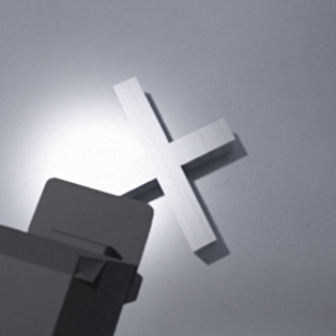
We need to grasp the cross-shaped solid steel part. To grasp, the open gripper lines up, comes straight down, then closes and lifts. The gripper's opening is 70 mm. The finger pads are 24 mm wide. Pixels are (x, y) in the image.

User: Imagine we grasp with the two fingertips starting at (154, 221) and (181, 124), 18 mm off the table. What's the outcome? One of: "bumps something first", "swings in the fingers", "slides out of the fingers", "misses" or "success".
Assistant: success
